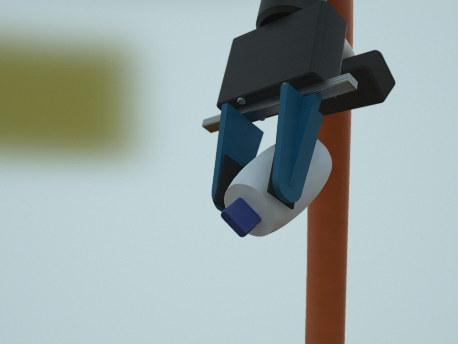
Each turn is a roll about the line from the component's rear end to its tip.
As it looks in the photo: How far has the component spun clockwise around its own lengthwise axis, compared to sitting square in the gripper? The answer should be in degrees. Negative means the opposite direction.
-28
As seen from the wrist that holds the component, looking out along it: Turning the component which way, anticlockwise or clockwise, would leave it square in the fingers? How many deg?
28 degrees anticlockwise
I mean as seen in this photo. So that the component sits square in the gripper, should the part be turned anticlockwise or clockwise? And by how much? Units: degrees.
28 degrees clockwise
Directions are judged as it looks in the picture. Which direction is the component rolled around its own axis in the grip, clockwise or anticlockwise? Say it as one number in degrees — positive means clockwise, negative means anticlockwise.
-28
